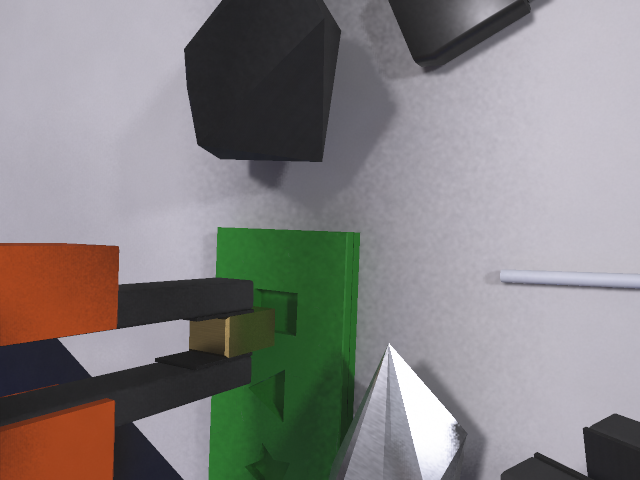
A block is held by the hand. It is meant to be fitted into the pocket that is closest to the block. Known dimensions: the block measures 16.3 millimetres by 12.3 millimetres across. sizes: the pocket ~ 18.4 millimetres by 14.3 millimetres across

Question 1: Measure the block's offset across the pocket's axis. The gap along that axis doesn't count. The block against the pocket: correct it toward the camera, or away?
toward the camera
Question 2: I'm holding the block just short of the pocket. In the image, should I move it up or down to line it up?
up
